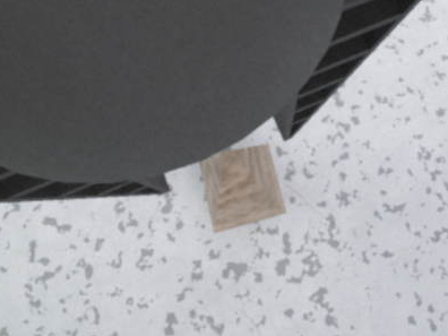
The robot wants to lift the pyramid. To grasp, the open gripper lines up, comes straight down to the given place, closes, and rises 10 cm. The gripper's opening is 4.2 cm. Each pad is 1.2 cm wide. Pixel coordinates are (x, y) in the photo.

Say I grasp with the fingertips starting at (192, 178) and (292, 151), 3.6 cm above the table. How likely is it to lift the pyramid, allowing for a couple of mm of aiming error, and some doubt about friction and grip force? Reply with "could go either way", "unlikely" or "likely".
likely
